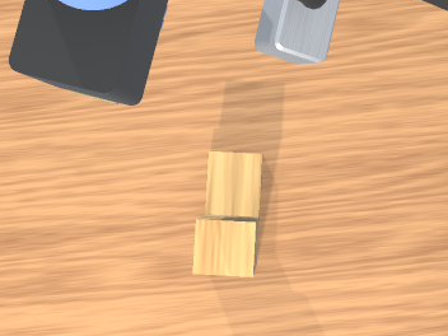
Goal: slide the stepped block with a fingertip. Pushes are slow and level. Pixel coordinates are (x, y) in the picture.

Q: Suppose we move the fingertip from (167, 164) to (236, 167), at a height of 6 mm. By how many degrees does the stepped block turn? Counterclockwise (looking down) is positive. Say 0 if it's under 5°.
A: -30
